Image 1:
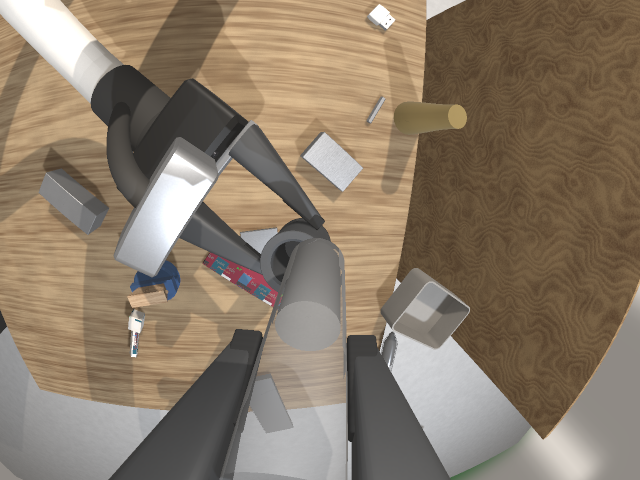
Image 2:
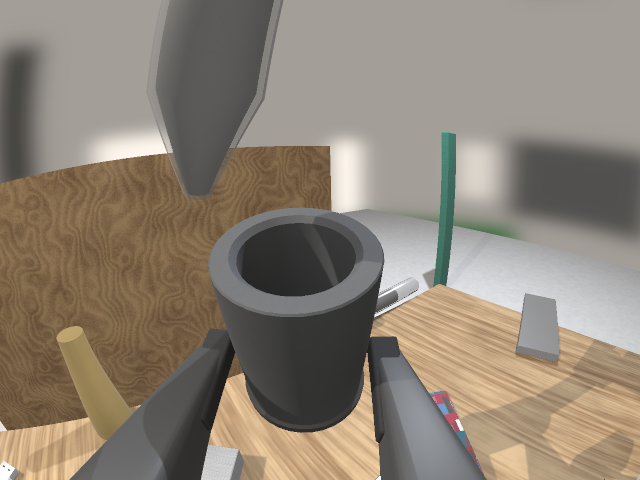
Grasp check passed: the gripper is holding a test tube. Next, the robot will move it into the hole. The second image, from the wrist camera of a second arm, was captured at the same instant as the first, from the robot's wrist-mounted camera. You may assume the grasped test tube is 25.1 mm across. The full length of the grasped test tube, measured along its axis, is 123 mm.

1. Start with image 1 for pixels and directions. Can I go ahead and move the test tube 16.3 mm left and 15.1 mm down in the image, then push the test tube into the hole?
No. Tilt the test tube's rear end 12.8° up in the image, pivoting on its leading end. Then make that move, and push it straight in.
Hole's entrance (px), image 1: [293, 264]
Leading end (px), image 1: [320, 243]
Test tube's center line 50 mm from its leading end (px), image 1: [312, 296]
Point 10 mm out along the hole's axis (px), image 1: [290, 269]
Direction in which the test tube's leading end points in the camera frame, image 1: [0.06, -0.39, 0.92]
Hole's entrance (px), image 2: [295, 248]
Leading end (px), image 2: [197, 195]
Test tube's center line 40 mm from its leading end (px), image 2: [218, 14]
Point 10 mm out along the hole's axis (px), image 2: [293, 209]
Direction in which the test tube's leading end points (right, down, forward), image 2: [-0.18, 0.88, 0.44]
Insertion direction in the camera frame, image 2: [0.00, 0.83, 0.56]
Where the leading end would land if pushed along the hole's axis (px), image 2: [208, 240]
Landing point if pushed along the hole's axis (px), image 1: [321, 239]
